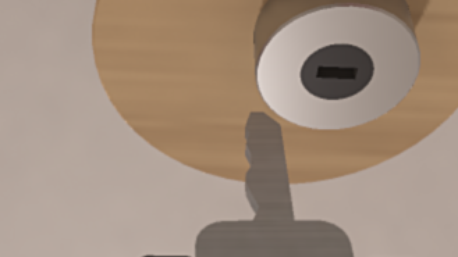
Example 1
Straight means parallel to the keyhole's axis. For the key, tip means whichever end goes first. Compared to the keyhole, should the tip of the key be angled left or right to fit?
Right.

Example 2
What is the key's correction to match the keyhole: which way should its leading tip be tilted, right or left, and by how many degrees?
Right, 3 degrees

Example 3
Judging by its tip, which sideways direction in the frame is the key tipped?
Left

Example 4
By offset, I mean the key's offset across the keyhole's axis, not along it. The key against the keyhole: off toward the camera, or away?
toward the camera

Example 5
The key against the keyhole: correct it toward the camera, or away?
away

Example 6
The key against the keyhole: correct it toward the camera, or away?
away

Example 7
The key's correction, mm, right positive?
13.7 mm

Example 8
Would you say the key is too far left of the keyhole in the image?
Yes

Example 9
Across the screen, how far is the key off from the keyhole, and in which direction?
13.7 mm to the left

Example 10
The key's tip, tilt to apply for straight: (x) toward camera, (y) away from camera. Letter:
x
